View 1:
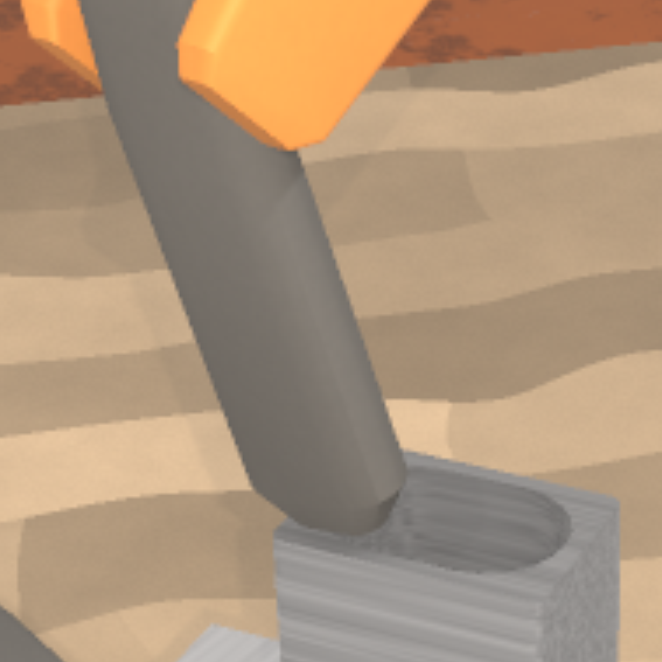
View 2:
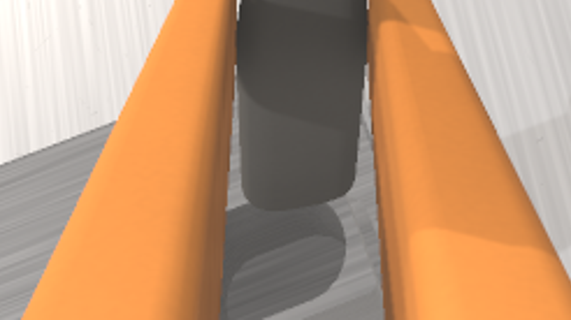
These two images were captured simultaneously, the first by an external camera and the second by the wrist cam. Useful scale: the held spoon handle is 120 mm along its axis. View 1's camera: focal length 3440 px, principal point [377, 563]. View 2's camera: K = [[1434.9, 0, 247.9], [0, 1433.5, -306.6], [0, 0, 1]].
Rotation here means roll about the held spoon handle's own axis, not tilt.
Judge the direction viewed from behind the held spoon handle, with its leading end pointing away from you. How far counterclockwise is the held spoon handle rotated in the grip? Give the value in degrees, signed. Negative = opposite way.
11.8
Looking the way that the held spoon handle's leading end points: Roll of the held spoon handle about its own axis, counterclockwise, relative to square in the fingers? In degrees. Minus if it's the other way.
11.8
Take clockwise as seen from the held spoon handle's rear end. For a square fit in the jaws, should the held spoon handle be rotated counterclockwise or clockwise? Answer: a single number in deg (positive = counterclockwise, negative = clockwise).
-11.8
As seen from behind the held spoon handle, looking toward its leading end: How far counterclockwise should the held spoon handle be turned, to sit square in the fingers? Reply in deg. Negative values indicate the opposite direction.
-11.8
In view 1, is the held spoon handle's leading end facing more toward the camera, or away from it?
away
